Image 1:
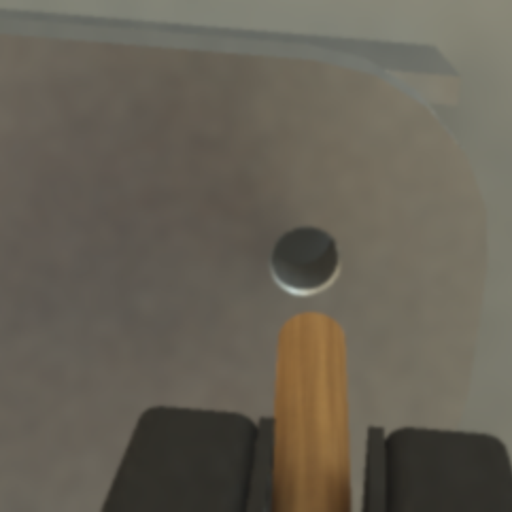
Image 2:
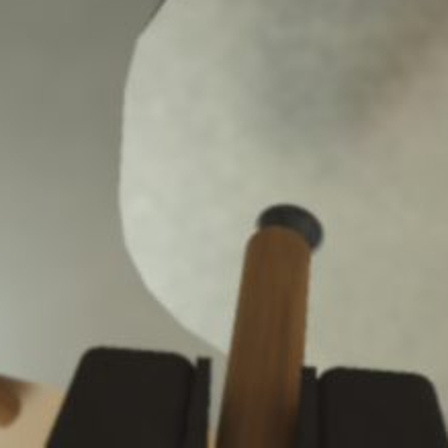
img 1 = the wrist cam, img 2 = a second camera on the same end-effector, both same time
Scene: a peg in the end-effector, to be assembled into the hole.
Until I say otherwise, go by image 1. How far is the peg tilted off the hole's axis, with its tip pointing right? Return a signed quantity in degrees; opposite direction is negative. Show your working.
Tip at (311, 337)
20 mm back along its center line: (310, 494)
If it were straight, that would be at (338, 470)
The difference has a component of 33.4 px left
At about 13.58 px/mm, that's 33.4 / 13.58 = 2.5 mm
Its back end leans asin(2.5 / 20) = 7° that way, so its tip points right
Answer: 7

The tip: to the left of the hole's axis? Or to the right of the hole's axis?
Left

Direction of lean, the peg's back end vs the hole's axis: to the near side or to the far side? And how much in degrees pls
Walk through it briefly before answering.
Tip at (311, 337)
20 mm back along its center line: (310, 494)
If it were straight, that would be at (338, 470)
The difference has a component of 19.4 px to the far side
At about 12.07 px/mm, that's 19.4 / 12.07 = 1.6 mm
Its back end leans asin(1.6 / 20) = 5° that way, so its tip points to the near side
Answer: Far side, 5°

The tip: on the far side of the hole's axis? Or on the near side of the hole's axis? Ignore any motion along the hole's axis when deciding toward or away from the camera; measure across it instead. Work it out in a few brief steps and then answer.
Image 1: tip at (311, 337), hole at (305, 260)
Image 2: tip at (278, 250), hole at (289, 231)
Let g be the gap along the axis, d the offset away from image 1's camera, and s the offset to the right in image 1
s ≈ -0.9 mm
In image 1 it looks 6.8 mm out along the axis: 0.42 g + 0.91 d + 0.01 s = 6.8
In image 2 it looks 1.9 mm out along the axis: 0.66 g - 0.7 d + 0.28 s = 1.9
Solving: g = 7.5 mm, d = 4.0 mm
Answer: Far side
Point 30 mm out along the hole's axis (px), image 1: (345, 439)
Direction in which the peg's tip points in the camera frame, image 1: [0.04, -0.30, 0.95]
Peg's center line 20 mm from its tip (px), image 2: (261, 407)
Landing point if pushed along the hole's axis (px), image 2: (291, 199)
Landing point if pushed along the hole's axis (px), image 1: (304, 300)
